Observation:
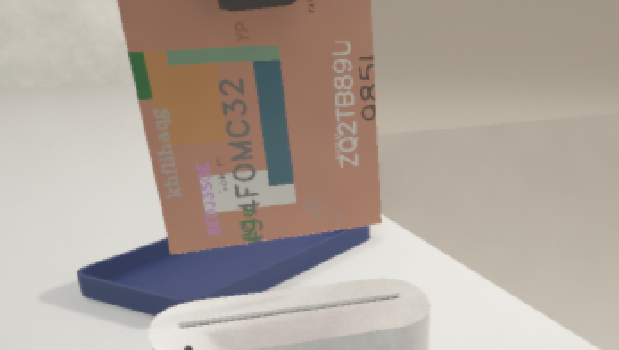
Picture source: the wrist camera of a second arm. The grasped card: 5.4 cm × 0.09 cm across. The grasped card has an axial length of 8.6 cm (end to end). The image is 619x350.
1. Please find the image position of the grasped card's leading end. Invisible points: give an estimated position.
(281, 237)

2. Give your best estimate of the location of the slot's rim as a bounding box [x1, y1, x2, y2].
[183, 294, 396, 326]

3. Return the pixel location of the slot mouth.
(294, 309)

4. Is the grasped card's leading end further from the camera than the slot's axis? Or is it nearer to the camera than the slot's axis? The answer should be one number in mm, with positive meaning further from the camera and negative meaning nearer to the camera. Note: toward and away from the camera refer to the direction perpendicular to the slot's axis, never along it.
13

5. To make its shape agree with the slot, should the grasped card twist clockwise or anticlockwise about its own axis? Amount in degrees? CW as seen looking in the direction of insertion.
4.0 degrees clockwise

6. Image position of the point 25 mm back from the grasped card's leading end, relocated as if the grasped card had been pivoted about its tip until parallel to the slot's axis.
(271, 140)

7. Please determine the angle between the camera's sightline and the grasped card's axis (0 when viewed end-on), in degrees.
68.9

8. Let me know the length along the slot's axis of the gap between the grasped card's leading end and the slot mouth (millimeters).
14

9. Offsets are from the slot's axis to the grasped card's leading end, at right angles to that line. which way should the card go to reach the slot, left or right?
right

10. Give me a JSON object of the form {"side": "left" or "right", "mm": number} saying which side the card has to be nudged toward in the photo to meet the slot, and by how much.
{"side": "right", "mm": 1}

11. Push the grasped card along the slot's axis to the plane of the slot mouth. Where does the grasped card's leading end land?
(286, 286)

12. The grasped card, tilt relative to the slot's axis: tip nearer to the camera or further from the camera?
nearer

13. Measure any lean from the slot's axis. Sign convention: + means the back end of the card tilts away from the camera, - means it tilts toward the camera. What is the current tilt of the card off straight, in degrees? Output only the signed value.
+2.4

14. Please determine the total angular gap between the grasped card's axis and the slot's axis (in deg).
2.7
